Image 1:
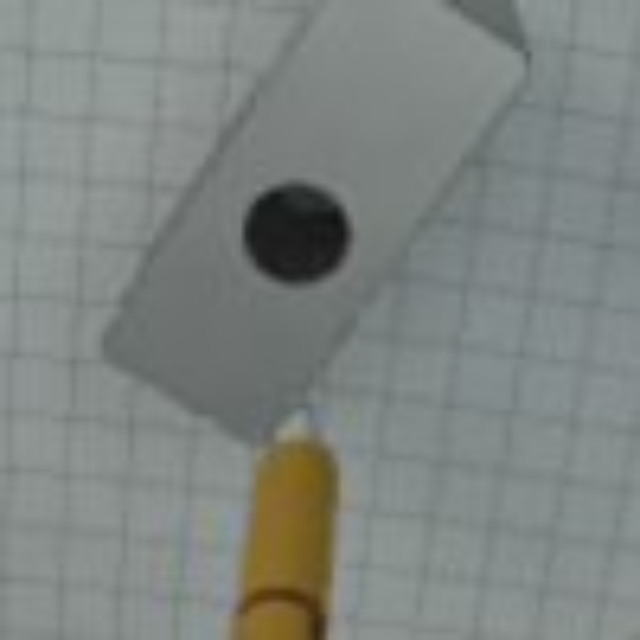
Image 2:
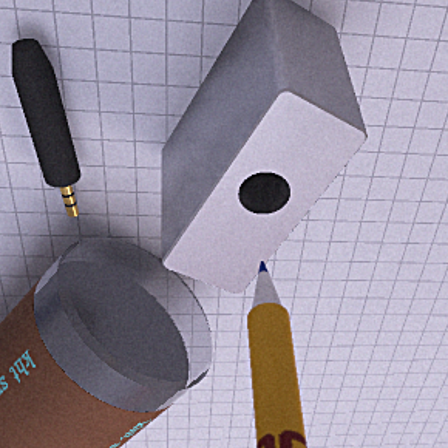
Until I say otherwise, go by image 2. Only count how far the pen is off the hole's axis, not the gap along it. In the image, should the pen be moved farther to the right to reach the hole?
Yes

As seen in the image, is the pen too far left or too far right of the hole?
Too far left

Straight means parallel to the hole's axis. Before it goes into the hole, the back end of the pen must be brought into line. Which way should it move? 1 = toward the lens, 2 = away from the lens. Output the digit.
2

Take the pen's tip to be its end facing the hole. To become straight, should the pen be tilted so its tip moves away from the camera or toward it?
It should be tilted so its tip moves toward the camera.

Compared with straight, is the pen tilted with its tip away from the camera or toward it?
It's tilted with its tip away from the camera.

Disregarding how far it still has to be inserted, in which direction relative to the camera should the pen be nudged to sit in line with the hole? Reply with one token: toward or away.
away
